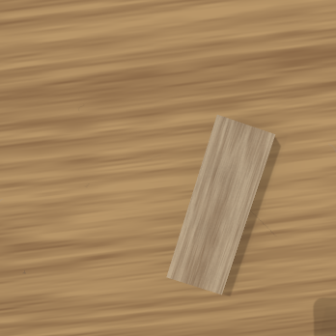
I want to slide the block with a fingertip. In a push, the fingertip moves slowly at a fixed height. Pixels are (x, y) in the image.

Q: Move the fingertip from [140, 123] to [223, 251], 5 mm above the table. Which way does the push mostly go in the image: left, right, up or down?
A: down

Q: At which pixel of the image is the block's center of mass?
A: [220, 205]

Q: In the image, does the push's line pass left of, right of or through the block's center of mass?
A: Left of it

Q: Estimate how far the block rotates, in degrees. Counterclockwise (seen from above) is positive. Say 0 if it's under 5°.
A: 33
